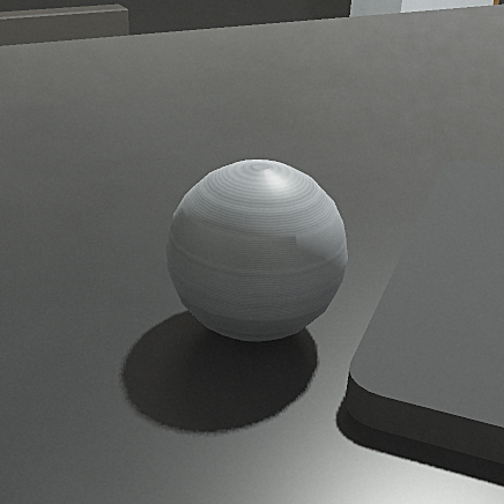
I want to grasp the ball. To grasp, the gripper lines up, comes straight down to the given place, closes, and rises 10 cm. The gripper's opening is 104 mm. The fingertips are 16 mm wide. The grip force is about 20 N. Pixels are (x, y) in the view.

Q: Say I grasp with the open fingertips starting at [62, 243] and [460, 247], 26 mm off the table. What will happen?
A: It's held firmly, and lifts cleanly.
